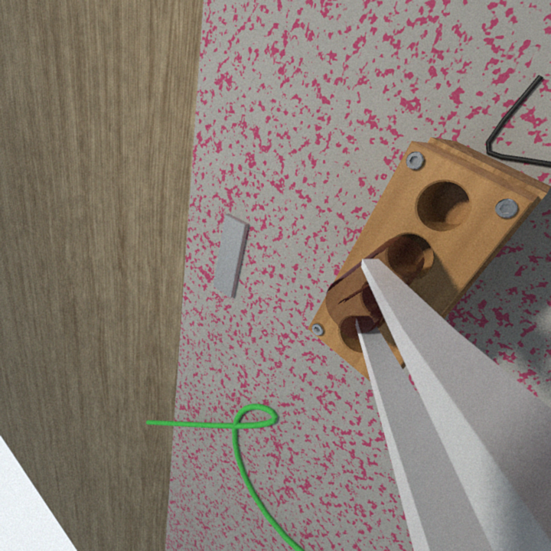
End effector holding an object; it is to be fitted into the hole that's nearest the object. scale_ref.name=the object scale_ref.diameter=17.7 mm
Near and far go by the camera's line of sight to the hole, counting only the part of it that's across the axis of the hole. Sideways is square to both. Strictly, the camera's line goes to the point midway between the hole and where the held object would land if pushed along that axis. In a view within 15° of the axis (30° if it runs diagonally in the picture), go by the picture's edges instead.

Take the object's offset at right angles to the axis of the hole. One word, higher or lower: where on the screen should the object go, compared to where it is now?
lower
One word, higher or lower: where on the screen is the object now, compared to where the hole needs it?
higher
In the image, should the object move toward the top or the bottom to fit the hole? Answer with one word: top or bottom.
bottom
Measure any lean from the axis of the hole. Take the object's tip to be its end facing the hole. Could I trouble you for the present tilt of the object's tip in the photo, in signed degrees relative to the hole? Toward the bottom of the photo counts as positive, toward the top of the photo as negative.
-5°
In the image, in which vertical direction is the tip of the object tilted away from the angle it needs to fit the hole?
Up
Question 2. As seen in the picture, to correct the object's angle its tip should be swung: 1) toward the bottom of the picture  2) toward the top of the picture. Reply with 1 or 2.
1
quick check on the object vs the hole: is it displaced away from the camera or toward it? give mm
toward the camera, 1 mm
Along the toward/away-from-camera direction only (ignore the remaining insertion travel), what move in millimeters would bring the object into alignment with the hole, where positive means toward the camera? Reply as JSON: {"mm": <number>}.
{"mm": -1}
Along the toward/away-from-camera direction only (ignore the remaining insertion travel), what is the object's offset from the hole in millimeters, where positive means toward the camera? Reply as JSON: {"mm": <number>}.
{"mm": 1}
